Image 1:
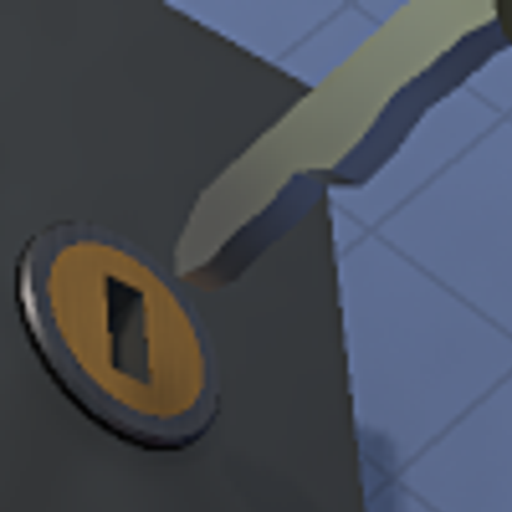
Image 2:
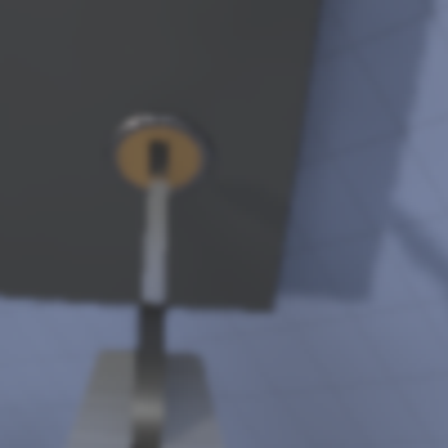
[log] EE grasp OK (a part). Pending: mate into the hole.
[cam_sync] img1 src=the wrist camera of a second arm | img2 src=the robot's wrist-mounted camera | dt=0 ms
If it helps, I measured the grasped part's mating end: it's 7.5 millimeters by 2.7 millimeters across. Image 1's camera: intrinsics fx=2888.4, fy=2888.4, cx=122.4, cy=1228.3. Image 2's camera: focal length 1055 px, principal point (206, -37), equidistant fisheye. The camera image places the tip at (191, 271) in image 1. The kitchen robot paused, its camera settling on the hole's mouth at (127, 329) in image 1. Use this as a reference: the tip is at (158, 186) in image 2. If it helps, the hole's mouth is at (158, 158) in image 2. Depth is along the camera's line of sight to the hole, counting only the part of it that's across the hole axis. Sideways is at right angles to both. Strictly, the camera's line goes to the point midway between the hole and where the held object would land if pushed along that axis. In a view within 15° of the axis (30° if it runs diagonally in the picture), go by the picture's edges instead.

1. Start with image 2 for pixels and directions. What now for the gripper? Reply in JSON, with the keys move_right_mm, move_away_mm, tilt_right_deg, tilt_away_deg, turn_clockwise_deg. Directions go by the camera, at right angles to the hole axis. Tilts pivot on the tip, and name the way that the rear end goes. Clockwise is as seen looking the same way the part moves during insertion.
{"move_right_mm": -0.1, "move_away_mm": 0.1, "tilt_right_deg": 0, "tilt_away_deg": 0, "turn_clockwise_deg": 0}
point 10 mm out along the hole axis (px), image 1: (220, 245)
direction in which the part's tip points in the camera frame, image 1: [-0.62, 0.34, 0.71]
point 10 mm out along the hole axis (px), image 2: (156, 199)
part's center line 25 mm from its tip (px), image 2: (152, 302)
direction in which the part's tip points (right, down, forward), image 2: [0.00, -0.50, 0.87]
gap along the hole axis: 6.9 mm
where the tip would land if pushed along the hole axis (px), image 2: (159, 158)
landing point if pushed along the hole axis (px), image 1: (128, 328)
